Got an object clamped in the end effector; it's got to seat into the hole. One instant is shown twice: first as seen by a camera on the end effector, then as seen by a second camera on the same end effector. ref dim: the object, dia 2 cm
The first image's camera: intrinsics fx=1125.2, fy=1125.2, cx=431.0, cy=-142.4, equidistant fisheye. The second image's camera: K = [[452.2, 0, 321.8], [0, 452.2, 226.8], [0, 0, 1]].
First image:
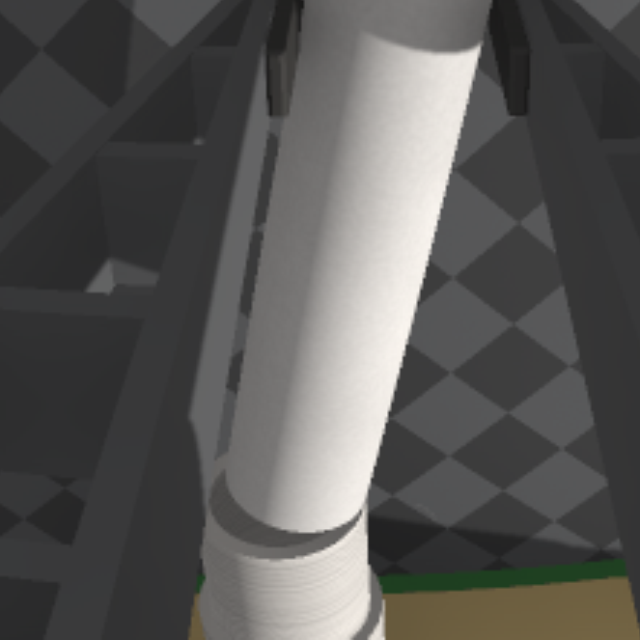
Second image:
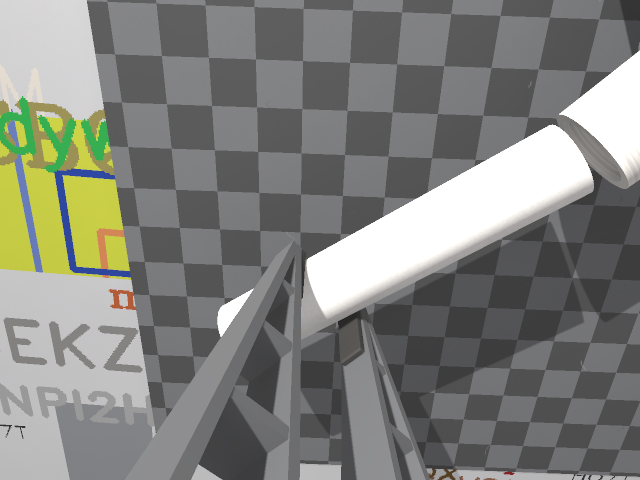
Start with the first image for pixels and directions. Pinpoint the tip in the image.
[296, 480]
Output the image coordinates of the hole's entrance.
[278, 496]
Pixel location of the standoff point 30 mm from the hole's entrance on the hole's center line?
[262, 342]
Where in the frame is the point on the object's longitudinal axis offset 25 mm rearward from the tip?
[323, 352]
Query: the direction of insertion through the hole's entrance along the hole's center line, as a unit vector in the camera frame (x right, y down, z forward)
[0.00, 0.97, 0.25]
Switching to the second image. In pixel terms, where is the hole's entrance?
[590, 151]
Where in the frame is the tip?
[569, 159]
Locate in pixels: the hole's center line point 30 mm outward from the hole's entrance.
[493, 224]
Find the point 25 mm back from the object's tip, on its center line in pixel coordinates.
[478, 207]
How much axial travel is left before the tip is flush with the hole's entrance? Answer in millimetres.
5.5 mm
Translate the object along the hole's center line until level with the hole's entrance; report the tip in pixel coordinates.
[588, 144]
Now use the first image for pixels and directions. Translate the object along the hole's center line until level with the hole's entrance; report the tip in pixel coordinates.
[298, 505]
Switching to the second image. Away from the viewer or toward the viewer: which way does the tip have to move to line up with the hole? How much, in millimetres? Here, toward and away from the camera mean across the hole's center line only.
3.1 mm away
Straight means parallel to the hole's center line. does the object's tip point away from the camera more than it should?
yes
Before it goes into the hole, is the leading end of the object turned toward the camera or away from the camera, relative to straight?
away
